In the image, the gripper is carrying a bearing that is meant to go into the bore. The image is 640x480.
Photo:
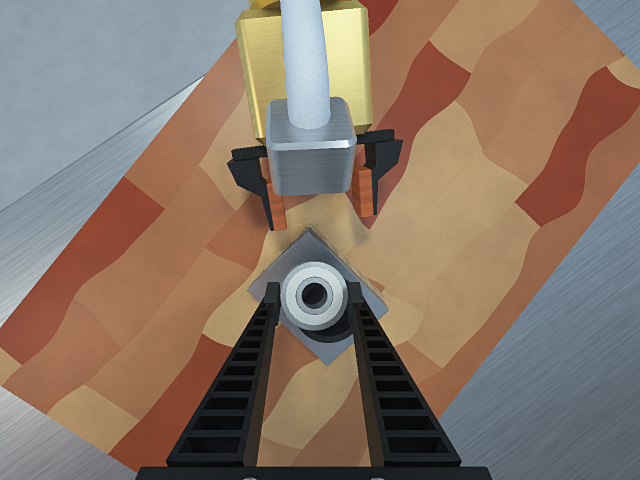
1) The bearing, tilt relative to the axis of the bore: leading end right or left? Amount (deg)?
left, 6 degrees
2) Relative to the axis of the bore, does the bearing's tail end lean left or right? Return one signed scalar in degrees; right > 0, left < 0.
6
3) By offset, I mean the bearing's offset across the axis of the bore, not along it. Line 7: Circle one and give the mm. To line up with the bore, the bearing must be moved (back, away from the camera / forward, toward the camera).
Back, away from the camera, 21.9 mm
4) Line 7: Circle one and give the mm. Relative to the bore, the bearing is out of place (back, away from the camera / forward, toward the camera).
Forward, toward the camera, 21.9 mm
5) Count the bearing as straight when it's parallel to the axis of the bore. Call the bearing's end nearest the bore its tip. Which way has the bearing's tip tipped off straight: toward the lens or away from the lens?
Away from the lens, by 13°.
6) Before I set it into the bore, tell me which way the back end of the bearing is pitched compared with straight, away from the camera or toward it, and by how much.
Toward the camera by 13°
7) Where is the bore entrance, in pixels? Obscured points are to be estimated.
(328, 310)
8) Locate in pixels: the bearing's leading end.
(311, 292)
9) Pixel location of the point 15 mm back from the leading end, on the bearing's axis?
(314, 295)
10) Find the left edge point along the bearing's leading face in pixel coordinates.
(280, 294)
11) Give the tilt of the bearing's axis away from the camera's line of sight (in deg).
8 degrees
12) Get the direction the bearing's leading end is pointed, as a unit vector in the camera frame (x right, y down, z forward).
[-0.10, 0.07, 0.99]
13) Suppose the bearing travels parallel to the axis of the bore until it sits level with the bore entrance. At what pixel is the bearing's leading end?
(312, 280)
